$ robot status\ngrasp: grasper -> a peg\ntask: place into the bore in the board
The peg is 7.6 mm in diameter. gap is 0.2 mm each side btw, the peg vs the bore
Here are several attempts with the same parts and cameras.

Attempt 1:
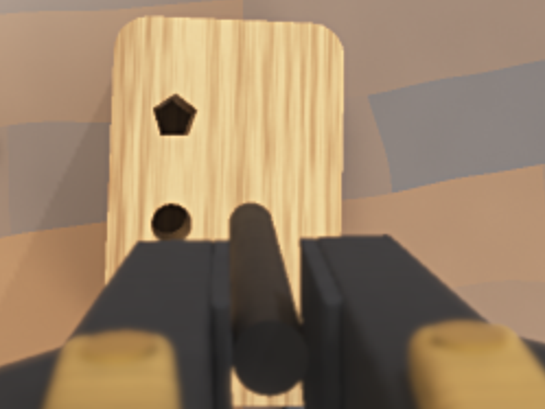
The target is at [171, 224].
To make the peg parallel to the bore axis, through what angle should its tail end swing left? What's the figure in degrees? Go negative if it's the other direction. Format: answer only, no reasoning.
-5
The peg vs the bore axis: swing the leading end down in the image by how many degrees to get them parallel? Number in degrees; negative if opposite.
7
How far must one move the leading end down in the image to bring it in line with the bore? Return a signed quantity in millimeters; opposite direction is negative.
2
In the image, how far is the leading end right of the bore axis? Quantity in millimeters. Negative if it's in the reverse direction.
13
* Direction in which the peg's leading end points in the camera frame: [-0.04, -0.04, 1.00]

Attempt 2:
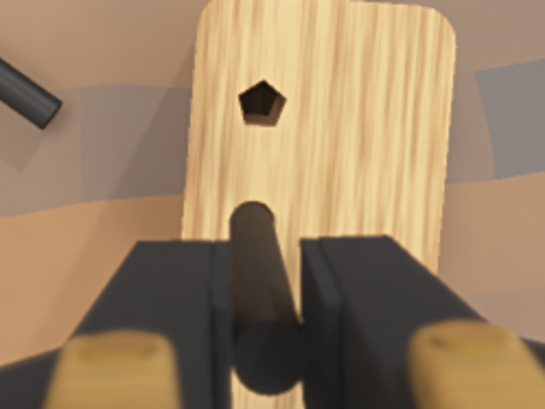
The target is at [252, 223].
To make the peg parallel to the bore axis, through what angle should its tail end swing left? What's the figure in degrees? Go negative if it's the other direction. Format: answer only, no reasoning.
0
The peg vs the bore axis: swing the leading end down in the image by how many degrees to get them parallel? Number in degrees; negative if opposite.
0
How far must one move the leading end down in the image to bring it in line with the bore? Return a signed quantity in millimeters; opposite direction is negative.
1
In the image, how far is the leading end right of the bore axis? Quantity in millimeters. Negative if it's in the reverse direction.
-1
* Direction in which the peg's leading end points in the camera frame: [-0.04, -0.04, 1.00]

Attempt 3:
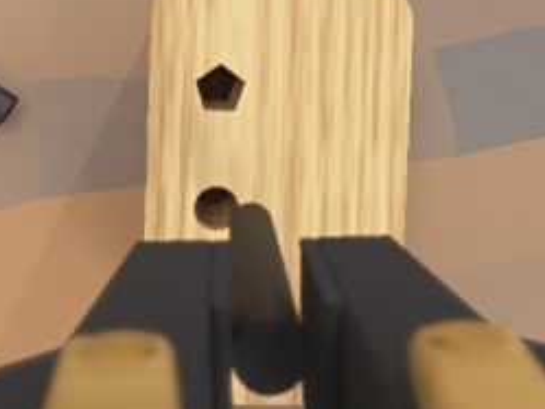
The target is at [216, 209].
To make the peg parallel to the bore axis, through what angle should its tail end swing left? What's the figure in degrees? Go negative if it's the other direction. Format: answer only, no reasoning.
-2
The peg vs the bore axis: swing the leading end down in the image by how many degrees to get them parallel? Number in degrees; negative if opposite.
0
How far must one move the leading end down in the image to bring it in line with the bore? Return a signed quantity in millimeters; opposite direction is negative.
-2
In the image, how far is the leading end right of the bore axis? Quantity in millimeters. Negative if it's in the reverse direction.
6
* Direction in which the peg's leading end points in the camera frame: [-0.04, -0.04, 1.00]

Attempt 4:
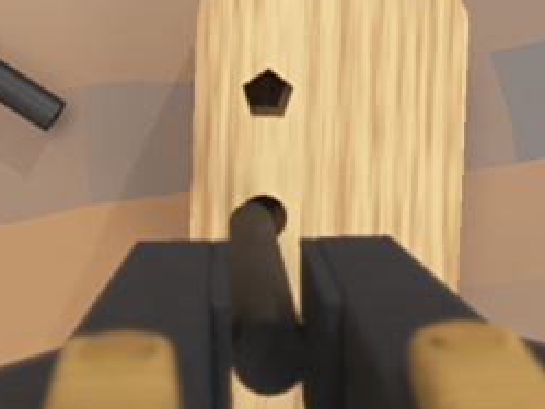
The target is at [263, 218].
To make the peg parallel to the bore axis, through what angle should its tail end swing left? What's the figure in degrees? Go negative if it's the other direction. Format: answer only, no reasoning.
1
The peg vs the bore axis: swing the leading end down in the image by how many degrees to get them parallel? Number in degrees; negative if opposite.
0
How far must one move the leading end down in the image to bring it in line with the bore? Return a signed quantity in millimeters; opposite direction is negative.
-1
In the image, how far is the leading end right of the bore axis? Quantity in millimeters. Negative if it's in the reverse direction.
-2
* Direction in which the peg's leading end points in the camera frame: [-0.04, -0.04, 1.00]

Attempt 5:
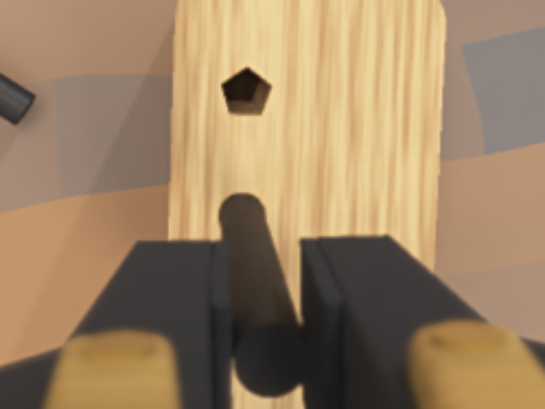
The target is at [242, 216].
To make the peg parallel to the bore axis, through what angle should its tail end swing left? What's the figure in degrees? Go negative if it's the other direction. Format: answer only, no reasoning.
-1
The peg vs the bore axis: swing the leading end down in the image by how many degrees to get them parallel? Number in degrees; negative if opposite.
0
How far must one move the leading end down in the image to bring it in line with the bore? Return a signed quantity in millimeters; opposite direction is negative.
0
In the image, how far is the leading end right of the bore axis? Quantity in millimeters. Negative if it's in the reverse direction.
0
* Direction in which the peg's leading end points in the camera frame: [-0.07, -0.06, 1.00]

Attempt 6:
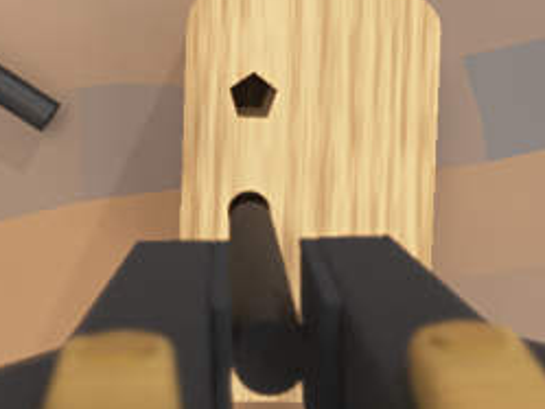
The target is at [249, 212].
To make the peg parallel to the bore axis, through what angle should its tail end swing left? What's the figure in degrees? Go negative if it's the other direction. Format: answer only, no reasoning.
0
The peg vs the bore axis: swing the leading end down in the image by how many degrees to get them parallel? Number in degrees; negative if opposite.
0
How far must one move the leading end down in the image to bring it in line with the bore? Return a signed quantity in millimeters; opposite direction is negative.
0
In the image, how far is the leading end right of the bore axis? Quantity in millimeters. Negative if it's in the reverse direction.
0
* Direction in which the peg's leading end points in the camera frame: [-0.04, -0.04, 1.00]

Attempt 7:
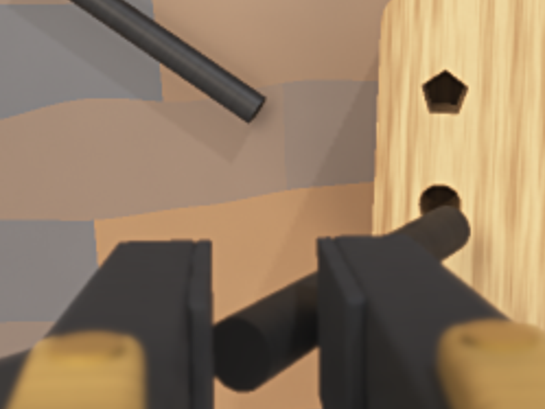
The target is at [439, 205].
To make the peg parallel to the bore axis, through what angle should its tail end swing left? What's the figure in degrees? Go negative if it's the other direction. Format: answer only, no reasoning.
-17
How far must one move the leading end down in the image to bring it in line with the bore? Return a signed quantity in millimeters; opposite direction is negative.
0
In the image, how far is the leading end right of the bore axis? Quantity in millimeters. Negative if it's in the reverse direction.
1
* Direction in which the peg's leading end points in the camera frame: [0.47, -0.04, 0.88]

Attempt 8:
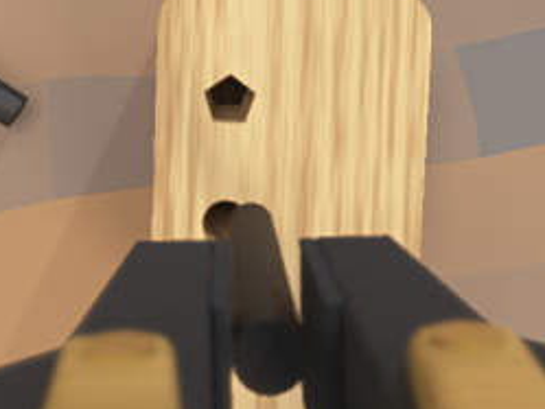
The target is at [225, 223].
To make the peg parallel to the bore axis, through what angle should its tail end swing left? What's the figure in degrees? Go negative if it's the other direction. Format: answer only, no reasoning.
0
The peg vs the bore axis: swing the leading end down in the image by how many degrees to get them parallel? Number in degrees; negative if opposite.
-3
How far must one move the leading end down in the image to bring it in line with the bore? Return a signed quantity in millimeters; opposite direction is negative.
0
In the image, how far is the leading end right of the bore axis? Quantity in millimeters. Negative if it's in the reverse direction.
4
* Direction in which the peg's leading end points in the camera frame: [-0.04, -0.04, 1.00]
